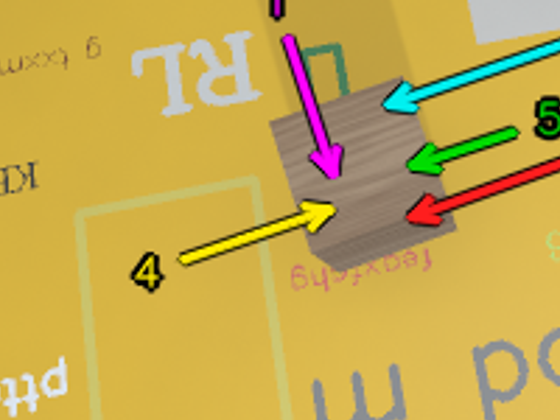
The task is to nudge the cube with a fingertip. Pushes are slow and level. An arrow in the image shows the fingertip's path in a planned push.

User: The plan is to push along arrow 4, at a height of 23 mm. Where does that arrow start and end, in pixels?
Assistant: From (183, 259) to (329, 209)

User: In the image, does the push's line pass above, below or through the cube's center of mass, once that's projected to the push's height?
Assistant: Below it

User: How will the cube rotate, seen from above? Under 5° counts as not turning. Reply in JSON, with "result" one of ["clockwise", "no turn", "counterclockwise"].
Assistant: {"result": "counterclockwise"}
